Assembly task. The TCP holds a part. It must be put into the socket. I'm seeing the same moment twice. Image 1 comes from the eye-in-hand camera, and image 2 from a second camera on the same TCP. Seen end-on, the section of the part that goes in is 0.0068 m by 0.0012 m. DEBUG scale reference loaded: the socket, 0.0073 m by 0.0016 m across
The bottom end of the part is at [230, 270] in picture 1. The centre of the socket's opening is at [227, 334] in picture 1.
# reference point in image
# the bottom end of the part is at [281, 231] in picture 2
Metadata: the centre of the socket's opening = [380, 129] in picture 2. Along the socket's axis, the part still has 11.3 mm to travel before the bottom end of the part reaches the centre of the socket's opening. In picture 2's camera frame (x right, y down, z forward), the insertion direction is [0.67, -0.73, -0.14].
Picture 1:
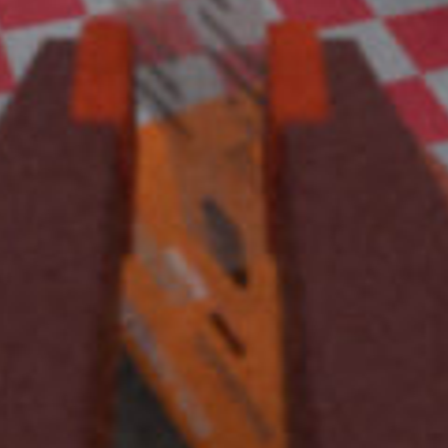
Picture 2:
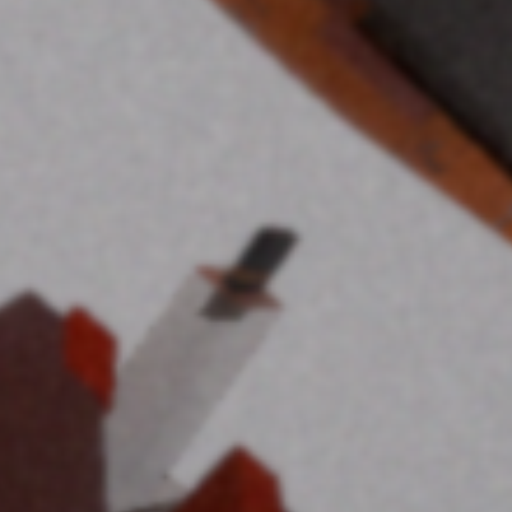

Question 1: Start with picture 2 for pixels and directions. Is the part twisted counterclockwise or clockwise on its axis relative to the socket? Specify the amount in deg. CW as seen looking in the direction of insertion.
Clockwise, 1°
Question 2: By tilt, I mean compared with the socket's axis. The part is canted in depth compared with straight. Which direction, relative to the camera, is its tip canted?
Toward the camera
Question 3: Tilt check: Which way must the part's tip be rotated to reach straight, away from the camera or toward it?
The tip must be rotated 4° away from the camera.
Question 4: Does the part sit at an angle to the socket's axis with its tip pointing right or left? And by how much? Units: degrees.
Left, 8°
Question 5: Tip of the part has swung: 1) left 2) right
1
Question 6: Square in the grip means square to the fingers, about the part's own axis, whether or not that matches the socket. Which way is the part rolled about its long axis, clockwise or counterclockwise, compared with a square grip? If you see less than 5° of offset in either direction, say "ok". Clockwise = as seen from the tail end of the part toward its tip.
Counterclockwise
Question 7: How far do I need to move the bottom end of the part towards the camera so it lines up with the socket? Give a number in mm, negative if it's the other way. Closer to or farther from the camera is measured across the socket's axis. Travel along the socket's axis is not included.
0.0
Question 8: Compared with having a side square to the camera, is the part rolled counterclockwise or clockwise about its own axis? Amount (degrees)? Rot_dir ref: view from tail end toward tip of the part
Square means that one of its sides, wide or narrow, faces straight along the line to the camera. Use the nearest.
Counterclockwise, 17°
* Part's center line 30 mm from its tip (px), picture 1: [193, 62]
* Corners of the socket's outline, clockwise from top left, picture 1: [205, 315], [217, 310], [249, 353], [237, 359]
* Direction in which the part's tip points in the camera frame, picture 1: [0.13, 0.78, 0.61]
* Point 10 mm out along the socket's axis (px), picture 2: [293, 219]
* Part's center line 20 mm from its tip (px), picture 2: [142, 425]
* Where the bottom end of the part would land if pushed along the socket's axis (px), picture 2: [380, 129]
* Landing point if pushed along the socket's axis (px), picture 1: [227, 334]
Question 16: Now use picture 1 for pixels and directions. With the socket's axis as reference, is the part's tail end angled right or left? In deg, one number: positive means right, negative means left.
-9
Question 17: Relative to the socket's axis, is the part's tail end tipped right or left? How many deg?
Left, 9°
